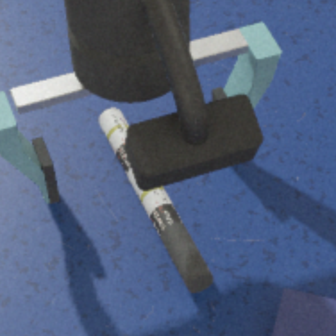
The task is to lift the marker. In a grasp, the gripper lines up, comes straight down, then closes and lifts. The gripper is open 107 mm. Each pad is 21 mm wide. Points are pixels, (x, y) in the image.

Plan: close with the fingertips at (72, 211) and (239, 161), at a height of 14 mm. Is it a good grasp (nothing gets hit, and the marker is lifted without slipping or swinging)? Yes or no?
No
